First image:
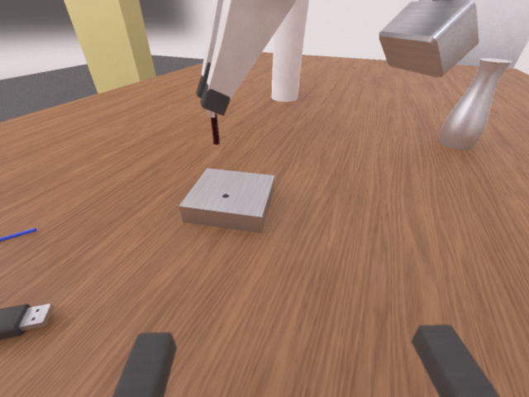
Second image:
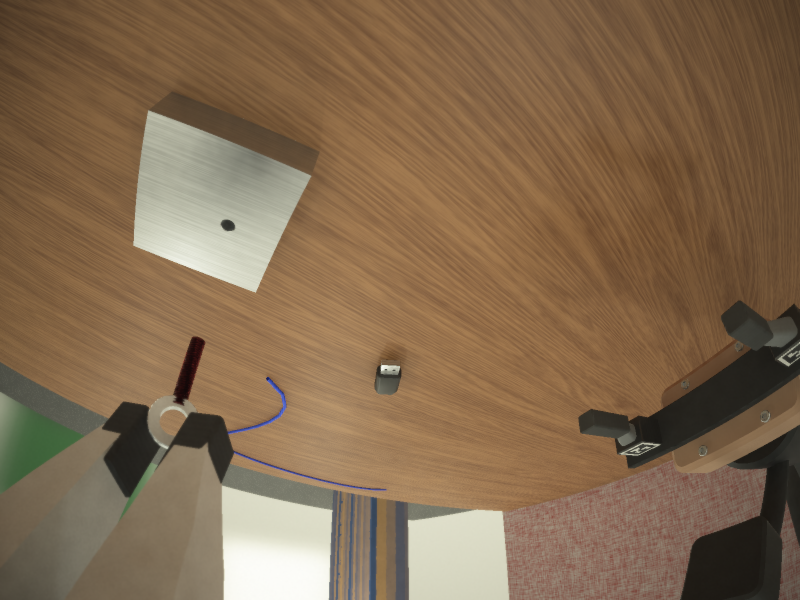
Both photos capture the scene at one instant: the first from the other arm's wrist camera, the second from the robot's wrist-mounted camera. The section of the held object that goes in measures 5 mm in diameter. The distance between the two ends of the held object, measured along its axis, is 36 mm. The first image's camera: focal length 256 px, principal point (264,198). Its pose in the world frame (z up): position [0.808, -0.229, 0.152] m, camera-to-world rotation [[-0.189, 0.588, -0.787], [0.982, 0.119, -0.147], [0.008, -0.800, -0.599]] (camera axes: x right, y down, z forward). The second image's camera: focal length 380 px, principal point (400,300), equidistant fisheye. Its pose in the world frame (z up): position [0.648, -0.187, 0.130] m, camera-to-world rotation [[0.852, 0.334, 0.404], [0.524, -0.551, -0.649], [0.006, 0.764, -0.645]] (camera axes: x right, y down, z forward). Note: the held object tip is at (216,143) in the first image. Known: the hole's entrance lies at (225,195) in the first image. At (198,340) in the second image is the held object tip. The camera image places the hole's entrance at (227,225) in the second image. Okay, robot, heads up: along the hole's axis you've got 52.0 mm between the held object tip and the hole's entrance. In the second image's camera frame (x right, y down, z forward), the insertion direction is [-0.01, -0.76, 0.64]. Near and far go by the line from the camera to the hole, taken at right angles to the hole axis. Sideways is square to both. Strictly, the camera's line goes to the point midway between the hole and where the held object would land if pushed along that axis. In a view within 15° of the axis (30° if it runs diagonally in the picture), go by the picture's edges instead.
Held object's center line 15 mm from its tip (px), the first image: (214,123)
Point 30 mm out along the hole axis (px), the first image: (222,165)
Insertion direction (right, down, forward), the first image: [-0.01, 0.80, 0.60]
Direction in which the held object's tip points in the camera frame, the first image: [-0.01, 0.80, 0.60]
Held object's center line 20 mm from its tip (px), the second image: (180,397)
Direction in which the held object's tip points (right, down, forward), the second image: [-0.01, -0.76, 0.64]
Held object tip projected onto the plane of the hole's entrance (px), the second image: (240,231)
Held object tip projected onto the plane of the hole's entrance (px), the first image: (223,199)
